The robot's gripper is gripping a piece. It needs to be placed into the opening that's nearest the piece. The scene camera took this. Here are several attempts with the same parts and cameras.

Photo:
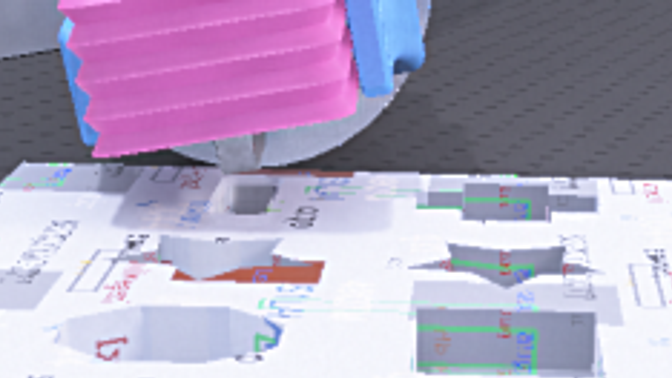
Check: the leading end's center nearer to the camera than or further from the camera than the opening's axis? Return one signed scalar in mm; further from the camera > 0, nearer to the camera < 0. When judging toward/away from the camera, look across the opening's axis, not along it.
0.0
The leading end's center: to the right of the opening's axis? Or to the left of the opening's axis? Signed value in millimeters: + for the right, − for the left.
0.2
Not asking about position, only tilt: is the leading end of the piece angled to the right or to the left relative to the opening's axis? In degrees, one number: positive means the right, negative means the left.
10
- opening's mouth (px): (244, 194)
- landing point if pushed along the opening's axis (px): (246, 194)

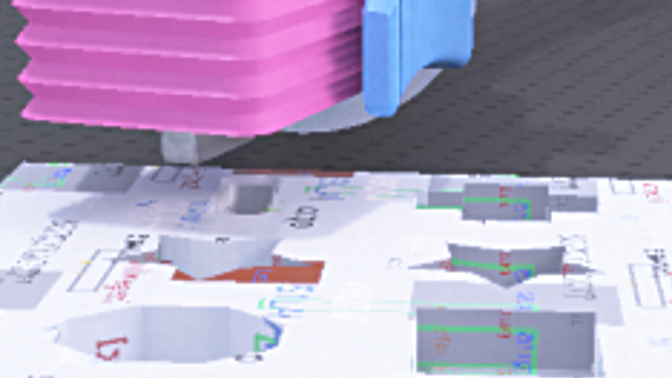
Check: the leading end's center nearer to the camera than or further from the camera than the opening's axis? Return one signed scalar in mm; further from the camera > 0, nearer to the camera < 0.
-0.4
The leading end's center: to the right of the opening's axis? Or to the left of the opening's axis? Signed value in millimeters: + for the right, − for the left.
-4.5
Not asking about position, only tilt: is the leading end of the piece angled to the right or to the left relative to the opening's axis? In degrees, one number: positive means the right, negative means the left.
0
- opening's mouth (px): (244, 194)
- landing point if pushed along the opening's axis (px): (213, 195)

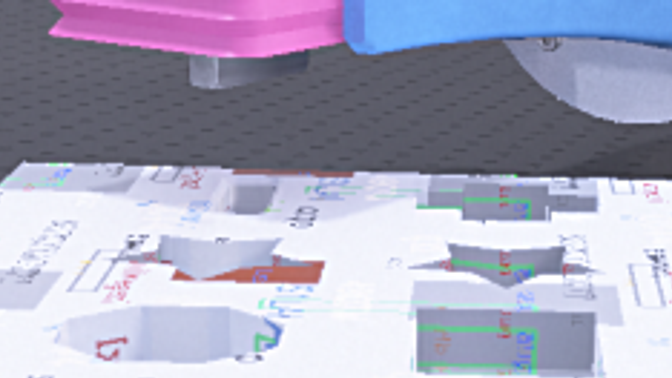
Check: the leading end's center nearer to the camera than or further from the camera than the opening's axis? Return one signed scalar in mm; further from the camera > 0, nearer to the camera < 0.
10.8
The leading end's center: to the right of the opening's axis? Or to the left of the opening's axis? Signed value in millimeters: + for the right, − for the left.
1.2
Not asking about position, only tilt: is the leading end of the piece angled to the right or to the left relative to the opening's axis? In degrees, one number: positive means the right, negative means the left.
0
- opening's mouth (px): (244, 194)
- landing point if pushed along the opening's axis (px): (252, 180)

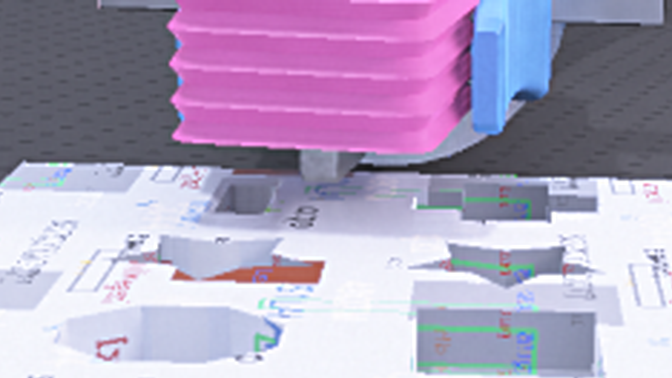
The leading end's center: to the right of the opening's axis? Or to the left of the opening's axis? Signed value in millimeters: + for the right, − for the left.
13.0
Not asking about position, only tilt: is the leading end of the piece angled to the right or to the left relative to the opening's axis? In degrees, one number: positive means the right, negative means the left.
0
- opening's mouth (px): (244, 194)
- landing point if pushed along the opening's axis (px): (335, 196)

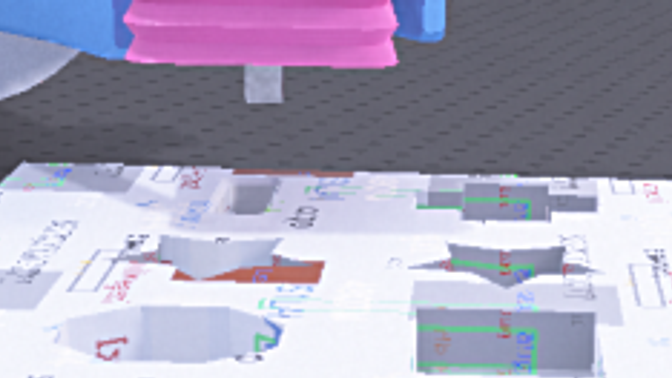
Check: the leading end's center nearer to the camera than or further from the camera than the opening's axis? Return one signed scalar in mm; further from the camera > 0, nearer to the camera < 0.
-0.5
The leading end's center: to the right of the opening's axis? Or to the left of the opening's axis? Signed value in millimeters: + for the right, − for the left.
3.3
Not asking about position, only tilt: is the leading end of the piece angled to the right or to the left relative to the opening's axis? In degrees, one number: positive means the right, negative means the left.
0
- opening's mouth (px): (244, 194)
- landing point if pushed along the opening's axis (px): (268, 195)
